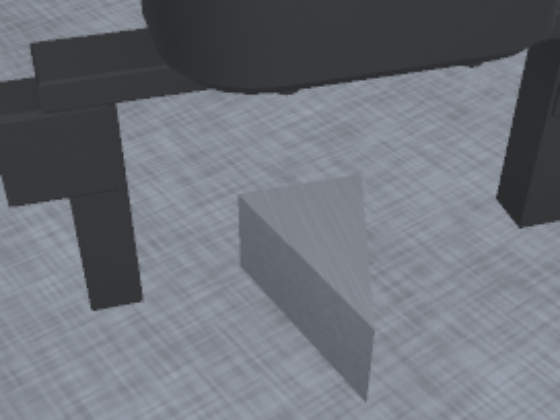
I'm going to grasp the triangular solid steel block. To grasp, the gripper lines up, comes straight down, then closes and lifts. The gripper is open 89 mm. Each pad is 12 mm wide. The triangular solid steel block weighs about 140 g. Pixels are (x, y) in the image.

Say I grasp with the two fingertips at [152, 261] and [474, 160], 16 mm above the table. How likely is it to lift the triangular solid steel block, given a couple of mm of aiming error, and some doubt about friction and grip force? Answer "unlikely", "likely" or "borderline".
likely
